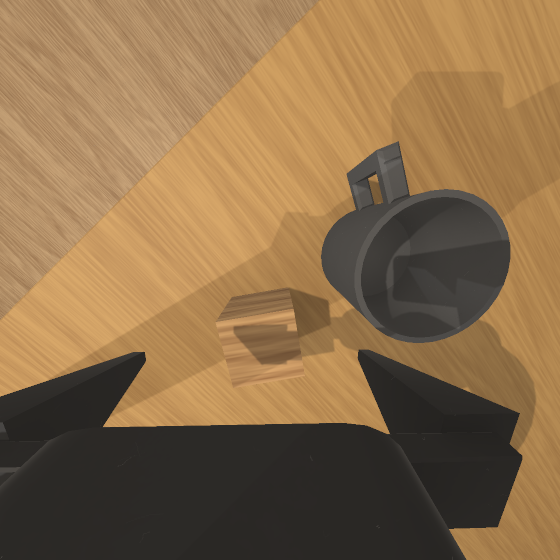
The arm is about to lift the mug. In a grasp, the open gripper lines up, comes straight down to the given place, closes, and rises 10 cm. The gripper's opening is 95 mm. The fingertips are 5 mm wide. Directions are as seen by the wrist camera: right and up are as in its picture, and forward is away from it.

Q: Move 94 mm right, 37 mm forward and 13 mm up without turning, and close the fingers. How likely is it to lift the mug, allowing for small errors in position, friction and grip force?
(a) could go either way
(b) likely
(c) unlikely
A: a

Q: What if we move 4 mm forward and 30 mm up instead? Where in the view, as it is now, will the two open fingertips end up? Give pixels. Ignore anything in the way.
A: (150, 288) and (354, 287)

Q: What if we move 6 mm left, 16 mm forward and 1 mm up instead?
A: (154, 343) and (336, 341)

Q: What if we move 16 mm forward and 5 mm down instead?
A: (166, 353) and (346, 351)

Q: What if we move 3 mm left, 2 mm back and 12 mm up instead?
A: (135, 330) and (352, 328)

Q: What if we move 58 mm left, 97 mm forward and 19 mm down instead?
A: (151, 337) and (255, 336)

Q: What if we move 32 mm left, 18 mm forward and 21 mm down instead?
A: (107, 384) and (286, 381)
